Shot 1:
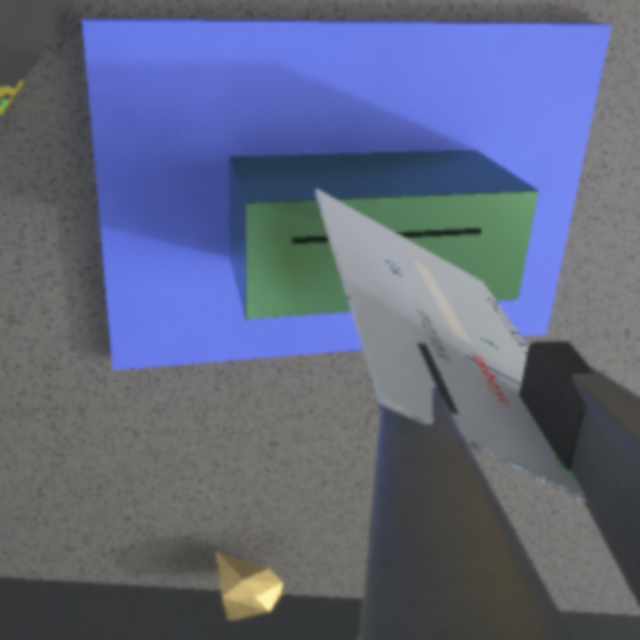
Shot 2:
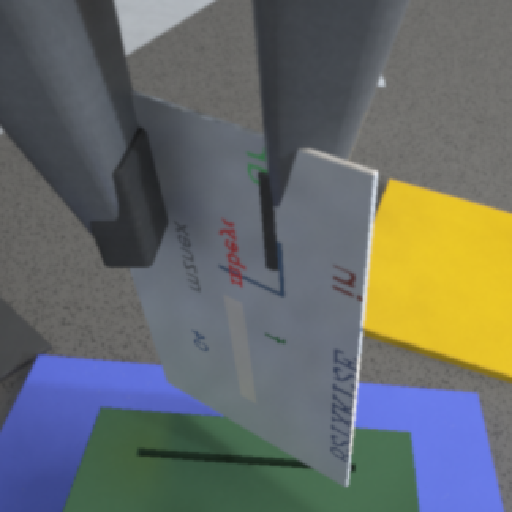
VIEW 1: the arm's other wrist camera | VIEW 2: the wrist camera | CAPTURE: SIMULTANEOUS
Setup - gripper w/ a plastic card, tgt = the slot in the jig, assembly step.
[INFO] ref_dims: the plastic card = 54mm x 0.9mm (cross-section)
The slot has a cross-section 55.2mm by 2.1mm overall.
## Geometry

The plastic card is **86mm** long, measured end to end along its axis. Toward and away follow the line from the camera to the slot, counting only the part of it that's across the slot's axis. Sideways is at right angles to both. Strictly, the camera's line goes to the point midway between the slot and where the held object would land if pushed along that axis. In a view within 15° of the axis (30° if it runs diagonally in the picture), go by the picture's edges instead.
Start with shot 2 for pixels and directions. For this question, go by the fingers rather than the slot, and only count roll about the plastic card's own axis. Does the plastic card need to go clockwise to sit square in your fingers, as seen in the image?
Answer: No

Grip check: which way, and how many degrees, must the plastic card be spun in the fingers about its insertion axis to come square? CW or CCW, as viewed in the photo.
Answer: CCW 30°

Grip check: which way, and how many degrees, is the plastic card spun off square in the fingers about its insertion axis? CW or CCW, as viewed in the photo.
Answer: CW 30°

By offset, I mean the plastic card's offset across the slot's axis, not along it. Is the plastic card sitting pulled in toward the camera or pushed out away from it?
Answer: Pushed out away from the camera, 3.3 mm.

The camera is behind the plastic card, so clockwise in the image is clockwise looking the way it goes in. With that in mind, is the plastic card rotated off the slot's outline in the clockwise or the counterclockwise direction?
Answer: It's rotated off in the clockwise direction.

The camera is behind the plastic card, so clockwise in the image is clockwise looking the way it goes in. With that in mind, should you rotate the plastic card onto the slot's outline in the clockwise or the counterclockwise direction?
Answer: Rotate it in the counterclockwise direction.

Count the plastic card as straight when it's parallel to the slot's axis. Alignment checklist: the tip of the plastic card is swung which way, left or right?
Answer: right

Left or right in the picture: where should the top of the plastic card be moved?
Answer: Right

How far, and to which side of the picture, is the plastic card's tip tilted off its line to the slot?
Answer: 7° to the right
